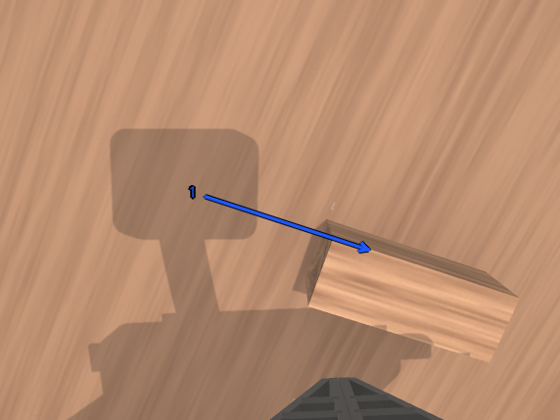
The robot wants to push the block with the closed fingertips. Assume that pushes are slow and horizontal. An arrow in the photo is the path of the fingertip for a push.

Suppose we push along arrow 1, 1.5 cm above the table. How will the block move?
It slides, and turns clockwise by about 10° (seen from above).
